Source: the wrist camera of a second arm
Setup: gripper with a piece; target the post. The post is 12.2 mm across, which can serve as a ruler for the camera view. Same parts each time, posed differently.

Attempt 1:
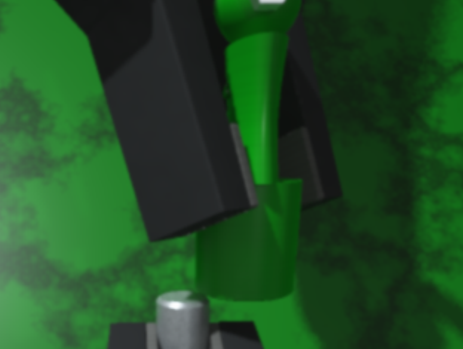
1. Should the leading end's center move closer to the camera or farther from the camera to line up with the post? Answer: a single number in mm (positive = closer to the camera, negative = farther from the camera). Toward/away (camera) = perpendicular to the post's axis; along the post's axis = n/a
3

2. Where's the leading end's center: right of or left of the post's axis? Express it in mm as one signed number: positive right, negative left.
13
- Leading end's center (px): (243, 288)
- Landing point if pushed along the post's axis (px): (242, 295)

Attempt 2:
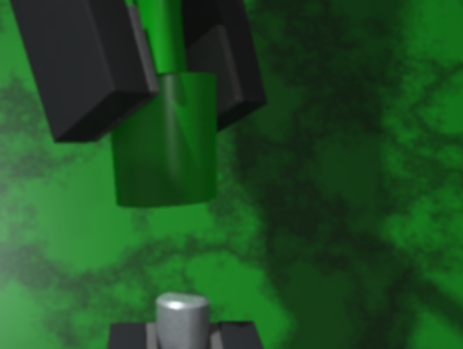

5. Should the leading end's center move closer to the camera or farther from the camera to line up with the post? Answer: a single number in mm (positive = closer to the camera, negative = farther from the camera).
1

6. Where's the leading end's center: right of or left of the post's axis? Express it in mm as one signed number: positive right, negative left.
-4
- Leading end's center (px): (166, 201)
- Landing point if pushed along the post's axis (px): (166, 295)
